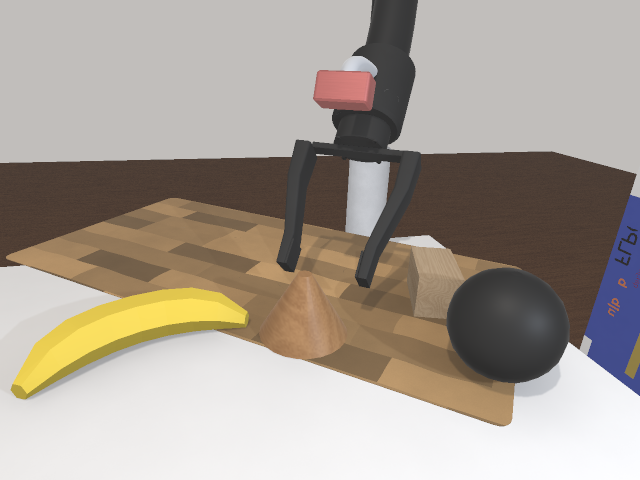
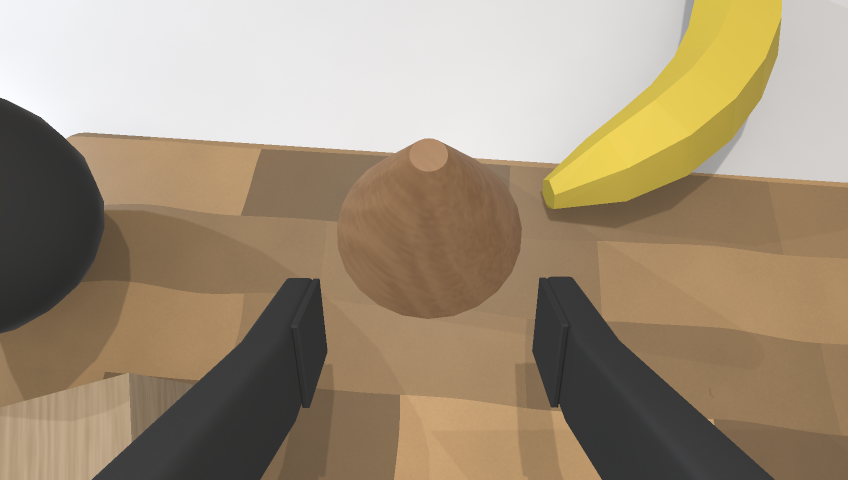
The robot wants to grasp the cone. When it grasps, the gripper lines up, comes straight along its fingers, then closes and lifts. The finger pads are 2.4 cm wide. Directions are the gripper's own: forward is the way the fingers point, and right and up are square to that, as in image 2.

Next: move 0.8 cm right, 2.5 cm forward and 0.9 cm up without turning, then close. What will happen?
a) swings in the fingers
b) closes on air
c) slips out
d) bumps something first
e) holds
c

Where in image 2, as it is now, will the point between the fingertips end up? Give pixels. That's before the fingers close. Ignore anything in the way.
[455, 247]

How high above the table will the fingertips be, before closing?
1.8 cm
